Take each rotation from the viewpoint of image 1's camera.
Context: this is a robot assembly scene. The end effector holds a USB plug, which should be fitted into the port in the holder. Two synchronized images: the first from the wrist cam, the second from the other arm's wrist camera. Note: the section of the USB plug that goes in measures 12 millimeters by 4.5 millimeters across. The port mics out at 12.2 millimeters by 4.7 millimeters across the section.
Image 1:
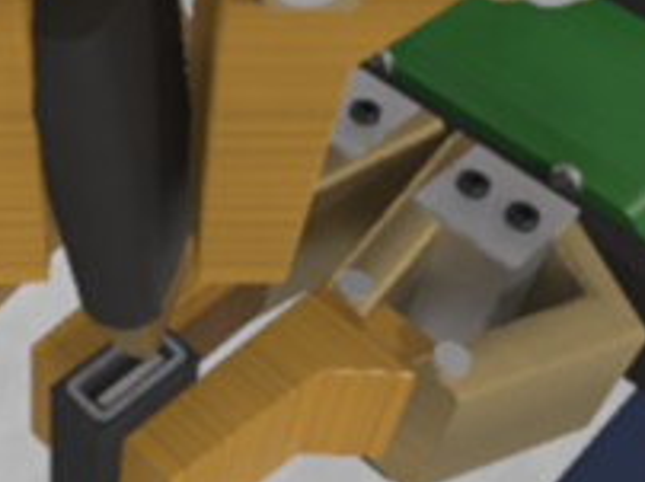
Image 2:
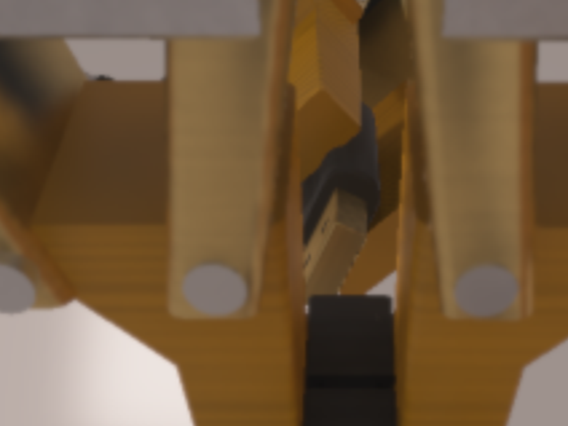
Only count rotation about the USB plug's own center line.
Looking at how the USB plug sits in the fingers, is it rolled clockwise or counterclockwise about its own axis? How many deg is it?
21° clockwise
